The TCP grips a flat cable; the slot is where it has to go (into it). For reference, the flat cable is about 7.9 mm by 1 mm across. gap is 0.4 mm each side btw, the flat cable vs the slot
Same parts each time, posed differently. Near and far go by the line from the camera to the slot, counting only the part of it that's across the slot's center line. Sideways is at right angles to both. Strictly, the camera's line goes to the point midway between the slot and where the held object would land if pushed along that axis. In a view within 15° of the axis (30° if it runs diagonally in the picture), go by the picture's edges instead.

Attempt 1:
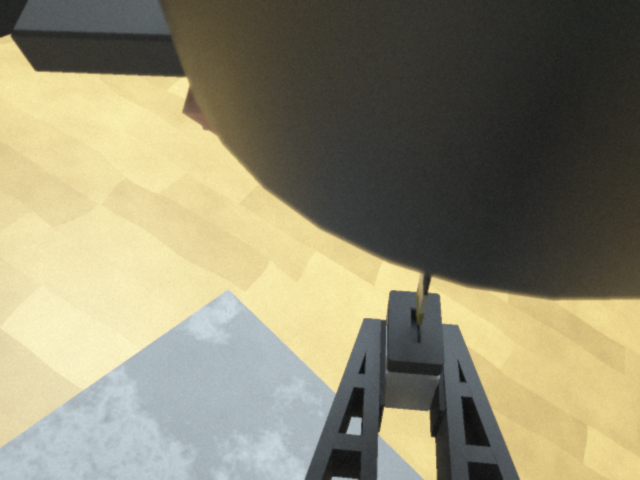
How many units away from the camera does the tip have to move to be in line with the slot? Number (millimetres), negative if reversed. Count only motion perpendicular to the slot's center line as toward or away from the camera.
0.0

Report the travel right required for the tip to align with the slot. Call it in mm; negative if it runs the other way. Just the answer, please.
0.0

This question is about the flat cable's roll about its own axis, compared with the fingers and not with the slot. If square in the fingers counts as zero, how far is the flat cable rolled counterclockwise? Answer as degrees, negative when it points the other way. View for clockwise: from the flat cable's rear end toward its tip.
0.0

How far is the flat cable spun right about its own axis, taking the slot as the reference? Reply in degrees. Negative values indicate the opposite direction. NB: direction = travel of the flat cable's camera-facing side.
0.0

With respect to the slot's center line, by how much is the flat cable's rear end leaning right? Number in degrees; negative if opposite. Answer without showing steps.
0.0

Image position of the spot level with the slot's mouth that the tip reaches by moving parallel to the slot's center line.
[415, 325]

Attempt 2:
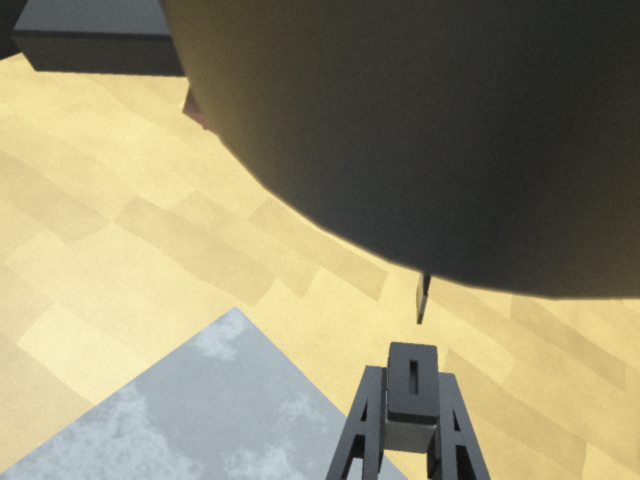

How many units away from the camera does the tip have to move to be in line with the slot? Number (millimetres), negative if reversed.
-3.7

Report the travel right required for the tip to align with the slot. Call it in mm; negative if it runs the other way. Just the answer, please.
2.2

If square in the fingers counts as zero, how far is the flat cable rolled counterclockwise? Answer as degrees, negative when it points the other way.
0.0

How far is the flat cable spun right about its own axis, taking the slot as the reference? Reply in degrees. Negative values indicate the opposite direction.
0.9

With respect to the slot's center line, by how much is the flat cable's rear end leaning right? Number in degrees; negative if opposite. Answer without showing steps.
0.2

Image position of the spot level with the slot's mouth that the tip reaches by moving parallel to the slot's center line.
[407, 361]

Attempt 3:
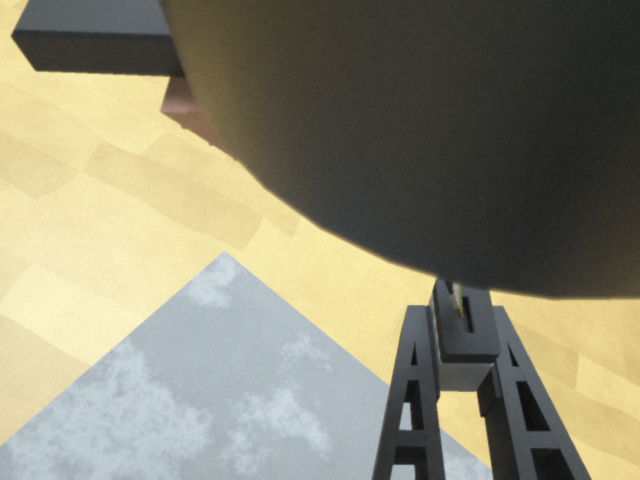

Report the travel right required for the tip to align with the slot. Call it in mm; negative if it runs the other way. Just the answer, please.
2.5

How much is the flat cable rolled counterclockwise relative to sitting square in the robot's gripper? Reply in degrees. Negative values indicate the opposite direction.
0.1

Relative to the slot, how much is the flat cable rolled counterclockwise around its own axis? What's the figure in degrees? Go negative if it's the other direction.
-4.6

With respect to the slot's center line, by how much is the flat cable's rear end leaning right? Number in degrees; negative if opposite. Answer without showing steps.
-19.2

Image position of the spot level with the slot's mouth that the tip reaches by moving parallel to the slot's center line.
[456, 309]

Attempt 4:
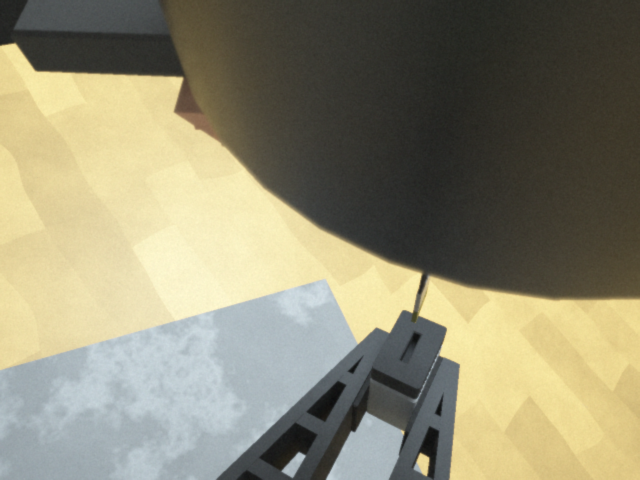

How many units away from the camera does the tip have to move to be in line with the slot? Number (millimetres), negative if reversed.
-0.1

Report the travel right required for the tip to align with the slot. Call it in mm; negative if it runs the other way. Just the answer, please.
0.1

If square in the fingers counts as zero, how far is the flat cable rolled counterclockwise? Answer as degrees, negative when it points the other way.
-18.5

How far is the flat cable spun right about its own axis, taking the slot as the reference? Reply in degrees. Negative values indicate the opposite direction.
4.8

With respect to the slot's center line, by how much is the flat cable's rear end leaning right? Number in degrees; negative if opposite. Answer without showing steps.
-0.2

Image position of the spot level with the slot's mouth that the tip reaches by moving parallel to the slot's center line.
[410, 346]

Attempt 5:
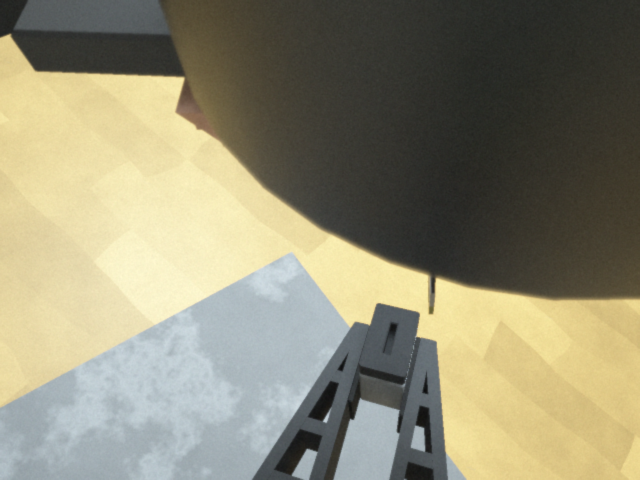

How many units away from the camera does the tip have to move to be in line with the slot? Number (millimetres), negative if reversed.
0.3

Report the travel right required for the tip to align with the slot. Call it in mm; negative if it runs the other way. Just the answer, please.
-8.1

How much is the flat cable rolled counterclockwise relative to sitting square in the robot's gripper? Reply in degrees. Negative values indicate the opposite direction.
0.6

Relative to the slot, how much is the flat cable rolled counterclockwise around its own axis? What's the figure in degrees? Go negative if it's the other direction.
12.2

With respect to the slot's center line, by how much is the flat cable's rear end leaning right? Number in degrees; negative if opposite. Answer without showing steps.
-2.5

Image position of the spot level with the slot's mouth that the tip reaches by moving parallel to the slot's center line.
[422, 344]

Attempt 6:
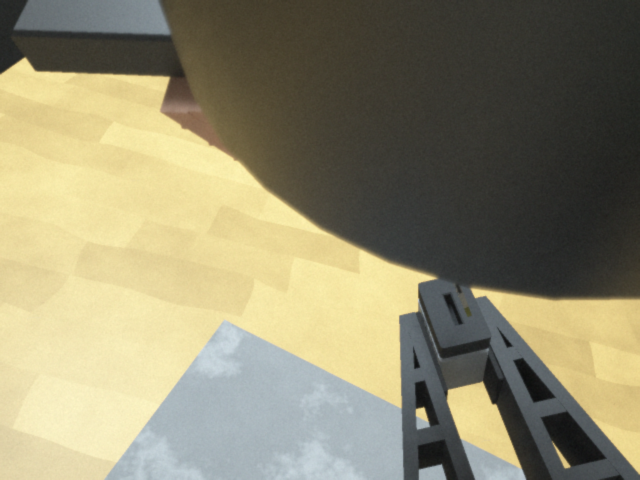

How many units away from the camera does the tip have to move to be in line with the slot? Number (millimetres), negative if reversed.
4.5

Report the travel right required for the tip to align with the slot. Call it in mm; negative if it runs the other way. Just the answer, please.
-2.1

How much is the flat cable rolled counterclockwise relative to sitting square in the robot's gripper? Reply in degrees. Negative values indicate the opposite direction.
16.5

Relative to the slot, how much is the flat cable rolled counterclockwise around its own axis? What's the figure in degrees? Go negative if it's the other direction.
-0.3

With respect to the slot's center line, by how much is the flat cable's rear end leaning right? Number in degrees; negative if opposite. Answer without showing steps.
-13.3

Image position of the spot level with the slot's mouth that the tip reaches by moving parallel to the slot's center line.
[460, 326]

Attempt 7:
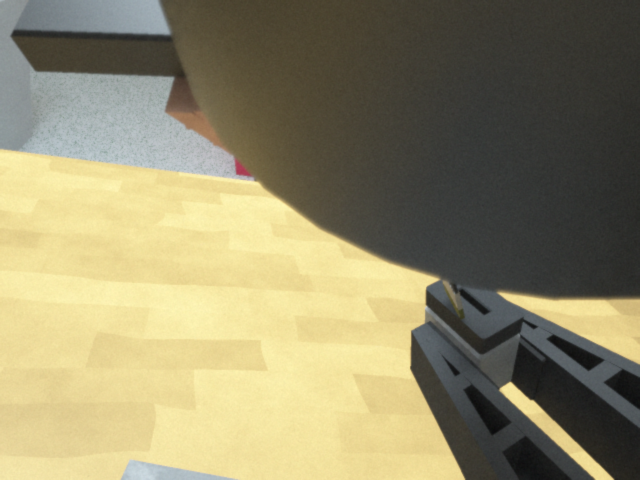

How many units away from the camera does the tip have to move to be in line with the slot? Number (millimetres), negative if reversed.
3.1

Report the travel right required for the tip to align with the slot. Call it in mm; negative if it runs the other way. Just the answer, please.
3.7

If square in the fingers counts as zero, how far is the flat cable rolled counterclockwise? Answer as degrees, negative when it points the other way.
21.0

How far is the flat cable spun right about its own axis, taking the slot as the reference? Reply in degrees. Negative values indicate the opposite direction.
-17.3

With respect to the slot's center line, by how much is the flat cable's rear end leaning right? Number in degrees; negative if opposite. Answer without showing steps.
-9.2

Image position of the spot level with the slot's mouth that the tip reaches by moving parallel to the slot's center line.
[454, 308]

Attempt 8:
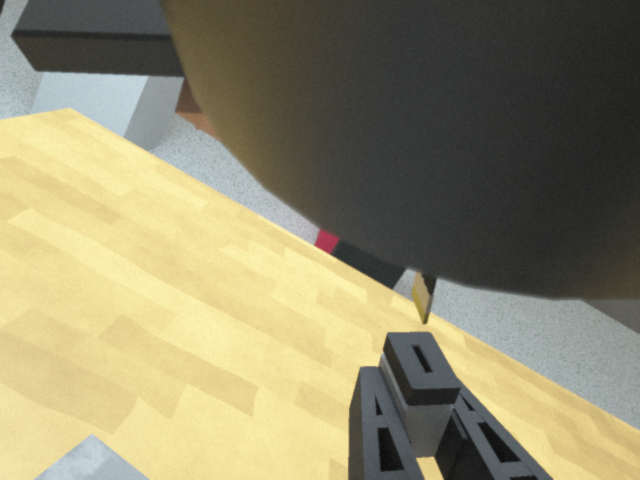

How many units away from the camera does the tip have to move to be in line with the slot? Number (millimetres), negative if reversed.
2.2

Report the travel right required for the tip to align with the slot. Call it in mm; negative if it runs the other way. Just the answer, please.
3.9

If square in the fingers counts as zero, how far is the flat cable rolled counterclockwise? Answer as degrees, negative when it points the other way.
16.4

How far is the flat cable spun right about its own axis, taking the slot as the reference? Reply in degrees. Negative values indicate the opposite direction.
0.7

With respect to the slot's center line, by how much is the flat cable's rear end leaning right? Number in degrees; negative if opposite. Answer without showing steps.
-2.5

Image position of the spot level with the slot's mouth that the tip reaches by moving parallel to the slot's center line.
[404, 358]
